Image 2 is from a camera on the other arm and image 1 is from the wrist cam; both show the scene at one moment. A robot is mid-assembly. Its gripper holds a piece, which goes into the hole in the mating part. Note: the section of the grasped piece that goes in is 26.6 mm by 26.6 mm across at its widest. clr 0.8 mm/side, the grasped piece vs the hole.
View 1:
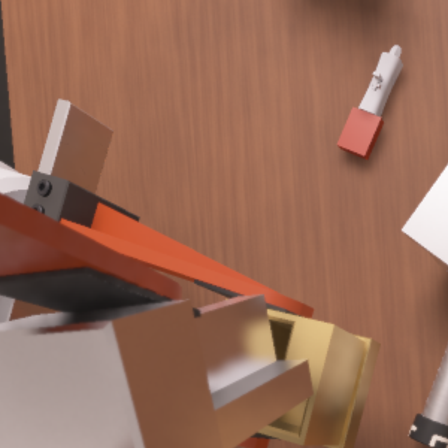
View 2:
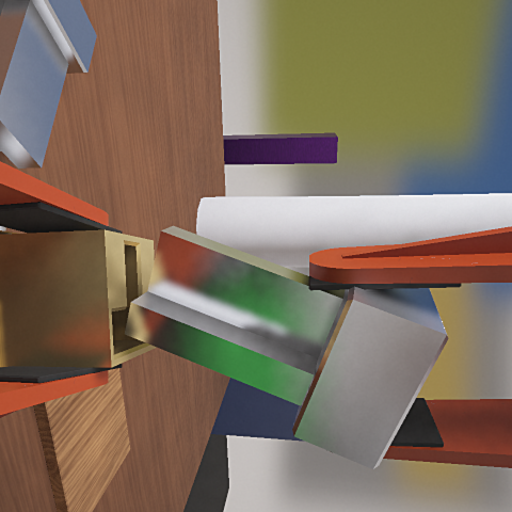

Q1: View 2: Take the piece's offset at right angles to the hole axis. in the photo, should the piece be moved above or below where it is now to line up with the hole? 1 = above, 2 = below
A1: 2
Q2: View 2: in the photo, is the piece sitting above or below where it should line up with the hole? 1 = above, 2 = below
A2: 1
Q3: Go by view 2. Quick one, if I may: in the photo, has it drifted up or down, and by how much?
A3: Up, 6.0 mm
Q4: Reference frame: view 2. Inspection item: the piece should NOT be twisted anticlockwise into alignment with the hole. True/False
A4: True
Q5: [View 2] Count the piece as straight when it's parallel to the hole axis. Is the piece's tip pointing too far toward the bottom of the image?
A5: No
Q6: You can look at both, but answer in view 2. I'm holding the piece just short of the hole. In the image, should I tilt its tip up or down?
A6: Down
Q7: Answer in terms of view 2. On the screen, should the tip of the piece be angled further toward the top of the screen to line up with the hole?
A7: No
